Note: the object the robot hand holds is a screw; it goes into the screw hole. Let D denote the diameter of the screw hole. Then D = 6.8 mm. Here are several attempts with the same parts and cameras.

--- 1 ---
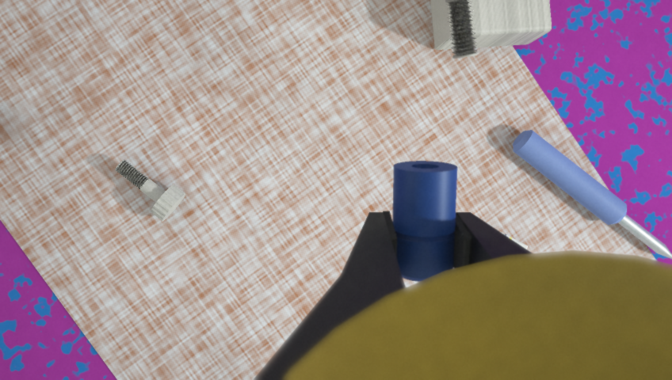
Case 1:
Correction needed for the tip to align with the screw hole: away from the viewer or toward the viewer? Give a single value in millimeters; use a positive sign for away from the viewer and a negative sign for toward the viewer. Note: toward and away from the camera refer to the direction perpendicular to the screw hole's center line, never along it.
5.6
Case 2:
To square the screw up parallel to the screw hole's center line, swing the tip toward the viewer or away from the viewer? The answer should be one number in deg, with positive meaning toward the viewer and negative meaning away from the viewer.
3.2
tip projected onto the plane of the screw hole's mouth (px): (460, 171)

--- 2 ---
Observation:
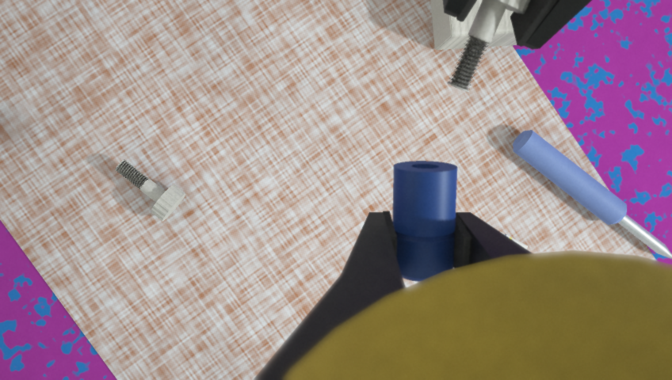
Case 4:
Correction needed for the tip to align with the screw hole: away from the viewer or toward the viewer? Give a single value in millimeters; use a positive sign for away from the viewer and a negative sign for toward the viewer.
-2.7
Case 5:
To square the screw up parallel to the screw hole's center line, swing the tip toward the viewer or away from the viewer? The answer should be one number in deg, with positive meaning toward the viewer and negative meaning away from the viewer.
0.5
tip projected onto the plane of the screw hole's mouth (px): (454, 165)

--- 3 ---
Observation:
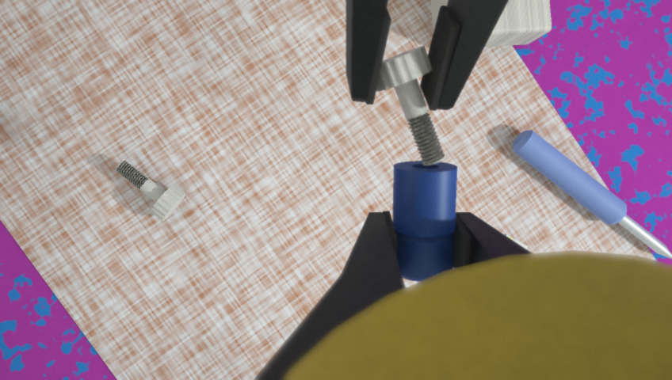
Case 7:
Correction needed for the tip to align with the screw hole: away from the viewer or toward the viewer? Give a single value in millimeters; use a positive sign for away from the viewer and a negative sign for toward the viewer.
-0.8
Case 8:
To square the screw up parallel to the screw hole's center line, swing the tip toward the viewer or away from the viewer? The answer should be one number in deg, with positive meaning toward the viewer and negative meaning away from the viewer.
4.1
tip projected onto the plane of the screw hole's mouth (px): (434, 165)

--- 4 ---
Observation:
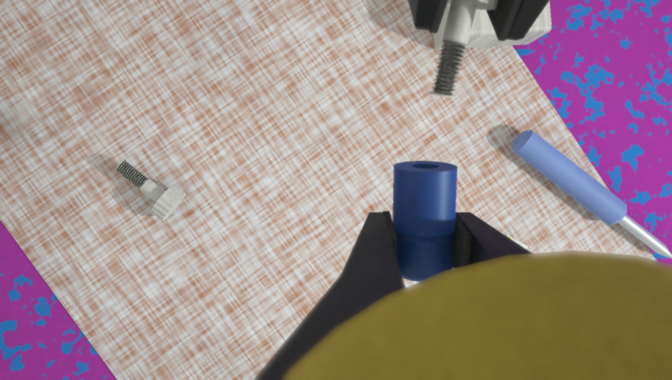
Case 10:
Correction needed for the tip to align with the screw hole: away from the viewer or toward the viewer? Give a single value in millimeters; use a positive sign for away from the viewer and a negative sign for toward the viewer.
6.0
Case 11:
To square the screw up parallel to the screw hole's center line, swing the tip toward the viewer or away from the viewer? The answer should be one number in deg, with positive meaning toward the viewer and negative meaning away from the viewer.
-3.7
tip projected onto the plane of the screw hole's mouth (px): (438, 171)

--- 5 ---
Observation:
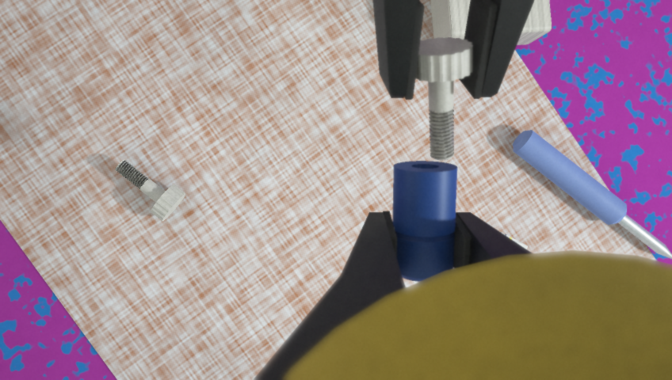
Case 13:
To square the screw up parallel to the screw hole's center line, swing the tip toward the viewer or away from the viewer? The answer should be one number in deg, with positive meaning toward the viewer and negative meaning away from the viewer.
17.0
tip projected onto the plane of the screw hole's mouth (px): (441, 166)

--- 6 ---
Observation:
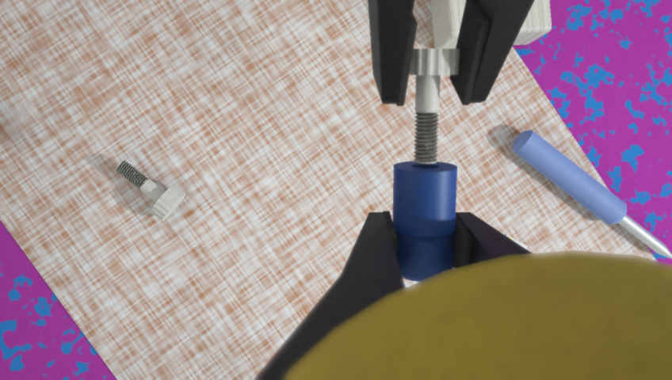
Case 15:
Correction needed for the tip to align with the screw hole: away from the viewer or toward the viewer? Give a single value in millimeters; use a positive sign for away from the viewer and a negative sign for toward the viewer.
0.0
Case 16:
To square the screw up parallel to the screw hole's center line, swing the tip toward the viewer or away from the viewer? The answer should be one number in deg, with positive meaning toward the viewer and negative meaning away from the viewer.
0.0
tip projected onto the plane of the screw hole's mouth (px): (425, 166)
